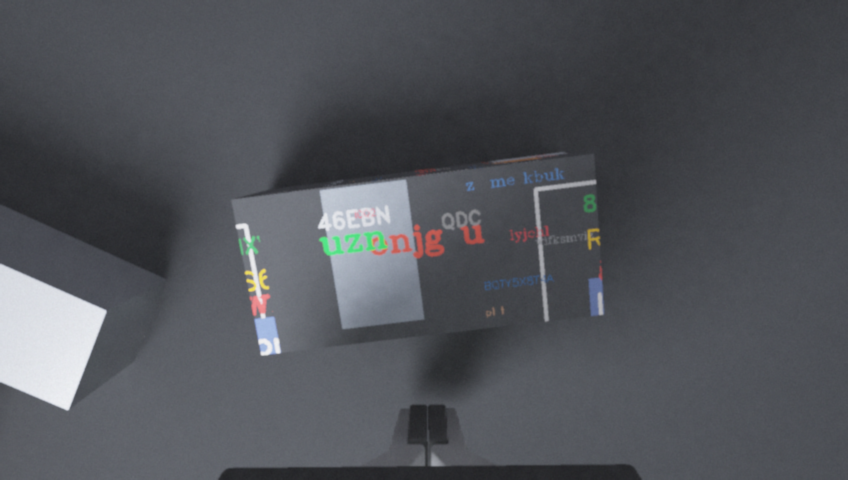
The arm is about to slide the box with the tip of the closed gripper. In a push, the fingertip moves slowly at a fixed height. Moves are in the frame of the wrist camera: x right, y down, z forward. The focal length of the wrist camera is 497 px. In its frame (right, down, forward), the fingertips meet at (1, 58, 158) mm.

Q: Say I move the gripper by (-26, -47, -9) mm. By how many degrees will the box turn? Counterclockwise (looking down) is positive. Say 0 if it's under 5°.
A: -22
